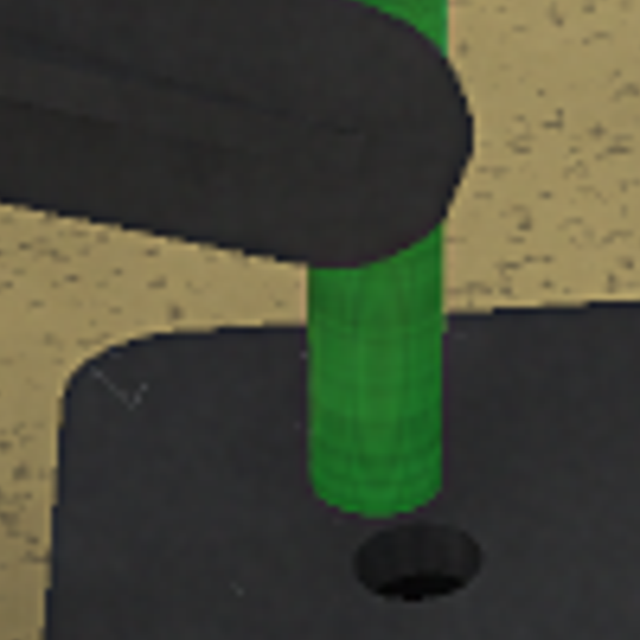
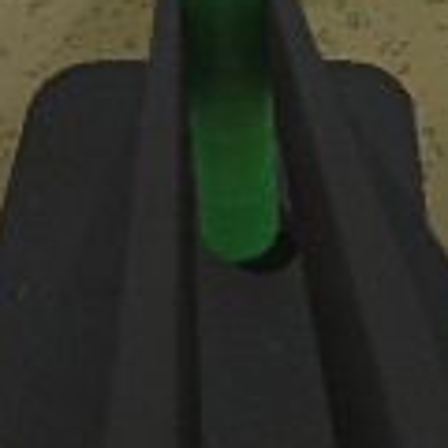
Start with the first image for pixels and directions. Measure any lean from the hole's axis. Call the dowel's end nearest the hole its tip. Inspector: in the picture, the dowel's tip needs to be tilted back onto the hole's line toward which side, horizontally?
Right

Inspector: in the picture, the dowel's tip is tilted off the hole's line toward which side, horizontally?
Left

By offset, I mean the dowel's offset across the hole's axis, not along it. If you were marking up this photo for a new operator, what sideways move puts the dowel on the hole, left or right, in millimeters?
Right, 2.7 mm

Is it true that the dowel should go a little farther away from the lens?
No

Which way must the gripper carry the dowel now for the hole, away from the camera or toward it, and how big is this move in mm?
Toward the camera, 3.0 mm.
